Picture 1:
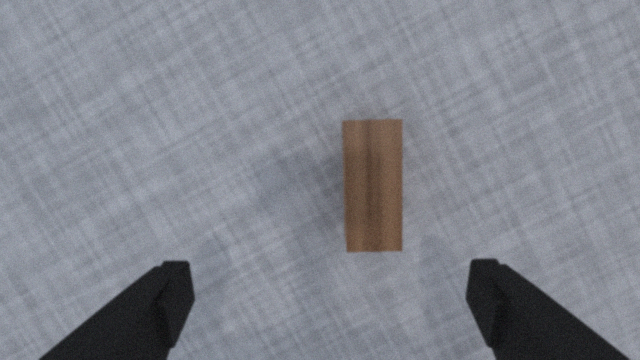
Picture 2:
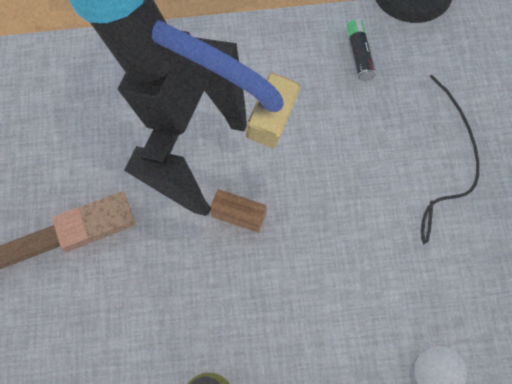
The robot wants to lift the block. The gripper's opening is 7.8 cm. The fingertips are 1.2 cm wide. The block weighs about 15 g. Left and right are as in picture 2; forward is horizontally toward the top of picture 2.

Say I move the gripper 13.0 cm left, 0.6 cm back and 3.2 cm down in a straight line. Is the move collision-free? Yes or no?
Yes
